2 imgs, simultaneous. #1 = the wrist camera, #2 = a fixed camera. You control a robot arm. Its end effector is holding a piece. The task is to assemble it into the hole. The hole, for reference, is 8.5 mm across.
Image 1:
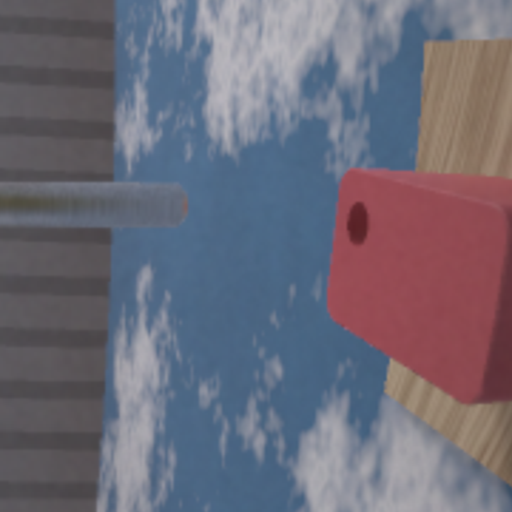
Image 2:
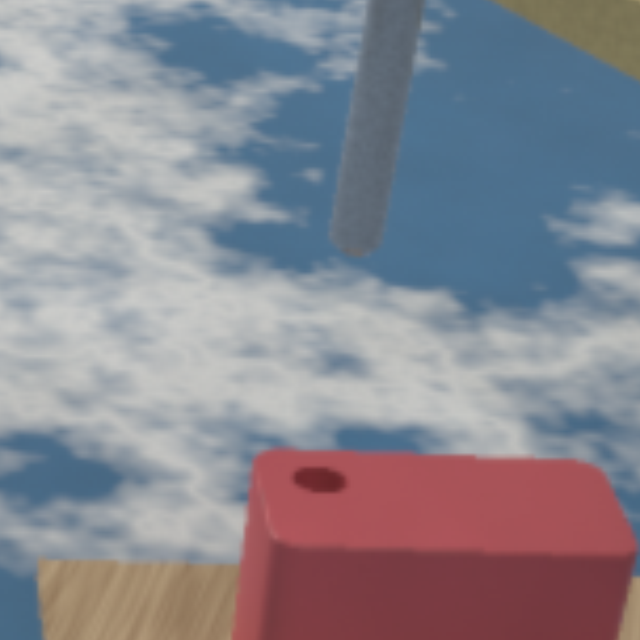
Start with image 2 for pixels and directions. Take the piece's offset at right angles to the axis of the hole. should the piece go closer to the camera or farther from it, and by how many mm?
closer to the camera, 3 mm
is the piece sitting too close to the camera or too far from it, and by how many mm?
too far from the camera, 3 mm
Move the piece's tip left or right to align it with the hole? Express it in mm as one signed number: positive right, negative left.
0
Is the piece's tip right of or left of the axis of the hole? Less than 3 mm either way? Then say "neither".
neither
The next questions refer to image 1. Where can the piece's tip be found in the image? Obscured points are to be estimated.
(183, 205)
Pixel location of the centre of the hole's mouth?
(357, 223)
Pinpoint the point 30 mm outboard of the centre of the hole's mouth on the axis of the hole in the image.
(211, 219)
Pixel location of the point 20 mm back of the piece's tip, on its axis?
(71, 204)
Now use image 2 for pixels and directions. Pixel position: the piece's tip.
(353, 248)
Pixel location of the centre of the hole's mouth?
(320, 479)
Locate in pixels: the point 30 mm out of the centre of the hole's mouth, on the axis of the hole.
(345, 292)
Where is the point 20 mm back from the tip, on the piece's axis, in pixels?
(377, 112)
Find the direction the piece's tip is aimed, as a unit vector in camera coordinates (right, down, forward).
[-0.12, 0.77, 0.63]
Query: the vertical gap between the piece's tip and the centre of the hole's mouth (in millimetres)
36
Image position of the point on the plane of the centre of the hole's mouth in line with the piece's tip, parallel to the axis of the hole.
(323, 472)
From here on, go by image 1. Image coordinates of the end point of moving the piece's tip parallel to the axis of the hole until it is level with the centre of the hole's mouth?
(361, 211)
